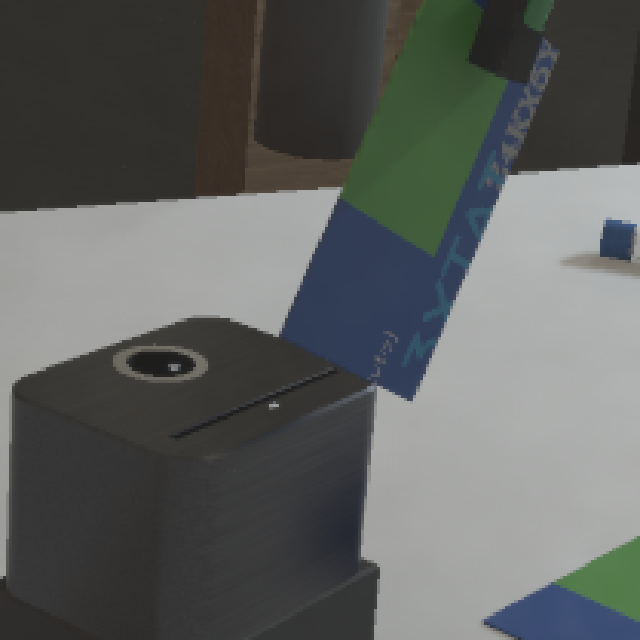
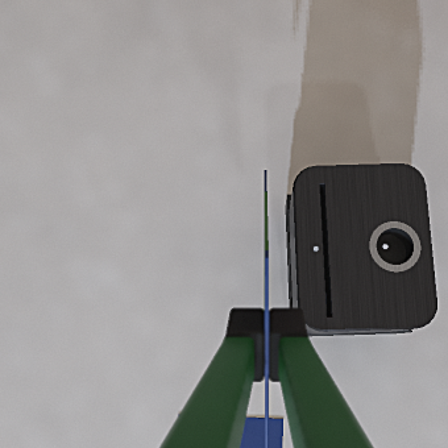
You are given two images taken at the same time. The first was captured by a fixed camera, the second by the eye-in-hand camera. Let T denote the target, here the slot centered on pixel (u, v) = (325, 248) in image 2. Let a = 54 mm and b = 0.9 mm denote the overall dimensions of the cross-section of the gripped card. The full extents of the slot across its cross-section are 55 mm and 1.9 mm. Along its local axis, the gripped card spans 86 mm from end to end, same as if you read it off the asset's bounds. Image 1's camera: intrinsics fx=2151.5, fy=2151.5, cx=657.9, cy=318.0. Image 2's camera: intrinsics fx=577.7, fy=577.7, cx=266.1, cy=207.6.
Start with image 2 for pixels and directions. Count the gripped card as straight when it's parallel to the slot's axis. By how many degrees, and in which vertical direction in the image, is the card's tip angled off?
30.6° up
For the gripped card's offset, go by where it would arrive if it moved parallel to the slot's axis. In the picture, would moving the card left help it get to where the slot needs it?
No
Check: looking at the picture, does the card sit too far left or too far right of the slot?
Too far left
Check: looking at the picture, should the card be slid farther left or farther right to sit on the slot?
Farther right
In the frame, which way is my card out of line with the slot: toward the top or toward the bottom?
top
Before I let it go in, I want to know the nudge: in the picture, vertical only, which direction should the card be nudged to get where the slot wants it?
Down
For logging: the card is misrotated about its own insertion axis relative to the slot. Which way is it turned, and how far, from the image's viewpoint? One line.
clockwise 1.7 degrees
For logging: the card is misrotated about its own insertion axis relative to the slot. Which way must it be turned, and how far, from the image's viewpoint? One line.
counterclockwise 1.7 degrees
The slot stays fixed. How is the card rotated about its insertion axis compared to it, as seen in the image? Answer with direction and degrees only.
clockwise 1.7 degrees
